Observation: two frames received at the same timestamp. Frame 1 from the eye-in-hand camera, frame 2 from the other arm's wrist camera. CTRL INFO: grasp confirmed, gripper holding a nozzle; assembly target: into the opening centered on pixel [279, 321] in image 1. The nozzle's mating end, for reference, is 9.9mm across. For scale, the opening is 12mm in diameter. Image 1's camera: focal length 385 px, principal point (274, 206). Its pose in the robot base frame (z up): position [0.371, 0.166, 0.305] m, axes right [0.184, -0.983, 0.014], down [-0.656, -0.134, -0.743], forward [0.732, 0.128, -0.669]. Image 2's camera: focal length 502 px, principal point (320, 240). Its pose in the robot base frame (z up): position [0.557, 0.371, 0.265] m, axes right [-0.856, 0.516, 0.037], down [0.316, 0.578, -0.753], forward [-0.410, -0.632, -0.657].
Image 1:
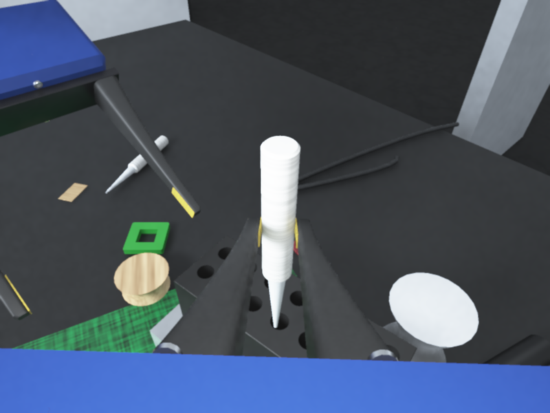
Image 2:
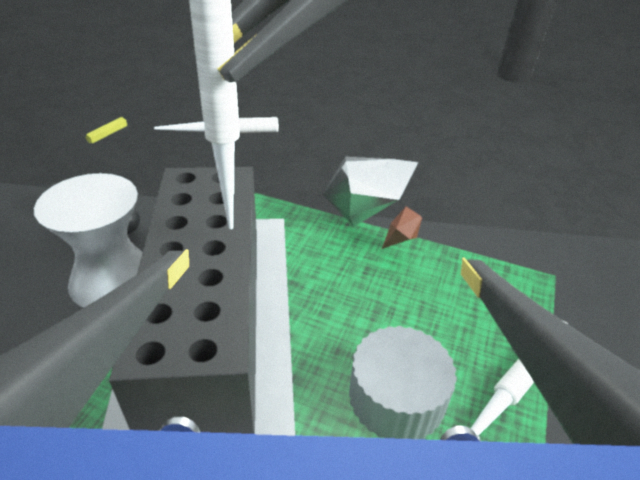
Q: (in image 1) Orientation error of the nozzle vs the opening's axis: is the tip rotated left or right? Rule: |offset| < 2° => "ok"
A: ok
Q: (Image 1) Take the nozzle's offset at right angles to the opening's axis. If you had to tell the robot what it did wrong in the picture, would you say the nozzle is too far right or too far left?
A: I'd say it's too far left.
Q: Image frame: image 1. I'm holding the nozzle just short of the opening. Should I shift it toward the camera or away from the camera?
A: I should shift it away from the camera.
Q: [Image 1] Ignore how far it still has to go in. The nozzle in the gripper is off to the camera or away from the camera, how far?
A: To the camera, 9.5 mm.
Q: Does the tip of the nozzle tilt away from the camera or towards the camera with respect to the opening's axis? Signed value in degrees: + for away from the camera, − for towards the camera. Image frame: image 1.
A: 0.6
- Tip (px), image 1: (275, 326)
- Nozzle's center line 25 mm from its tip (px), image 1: (276, 301)
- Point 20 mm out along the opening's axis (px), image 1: (280, 302)
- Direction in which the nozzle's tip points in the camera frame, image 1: [-0.01, 0.74, 0.68]
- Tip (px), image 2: (230, 227)
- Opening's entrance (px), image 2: (214, 247)
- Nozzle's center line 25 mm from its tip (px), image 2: (227, 186)
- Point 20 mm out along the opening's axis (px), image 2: (209, 217)
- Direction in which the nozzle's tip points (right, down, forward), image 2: [-0.04, 0.76, 0.65]
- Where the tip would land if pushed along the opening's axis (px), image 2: (232, 242)
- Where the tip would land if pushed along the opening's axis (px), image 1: (275, 335)
